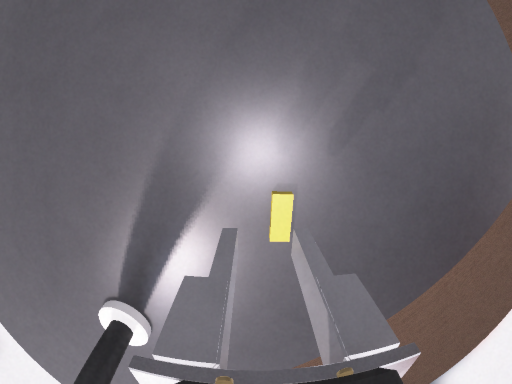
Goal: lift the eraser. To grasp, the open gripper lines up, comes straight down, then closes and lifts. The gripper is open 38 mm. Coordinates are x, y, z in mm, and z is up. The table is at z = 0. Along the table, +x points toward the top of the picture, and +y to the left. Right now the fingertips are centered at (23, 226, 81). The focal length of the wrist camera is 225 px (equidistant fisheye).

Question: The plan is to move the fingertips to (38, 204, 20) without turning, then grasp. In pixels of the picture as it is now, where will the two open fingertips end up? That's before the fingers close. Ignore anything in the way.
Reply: (265, 196) and (305, 196)

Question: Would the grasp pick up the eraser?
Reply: No

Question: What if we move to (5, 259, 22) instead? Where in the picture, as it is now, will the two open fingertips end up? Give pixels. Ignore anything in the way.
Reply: (209, 229) and (247, 230)

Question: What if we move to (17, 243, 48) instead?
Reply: (220, 229) and (265, 230)

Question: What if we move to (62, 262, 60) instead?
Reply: (191, 180) and (241, 181)

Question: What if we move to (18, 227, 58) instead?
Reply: (238, 234) and (285, 234)
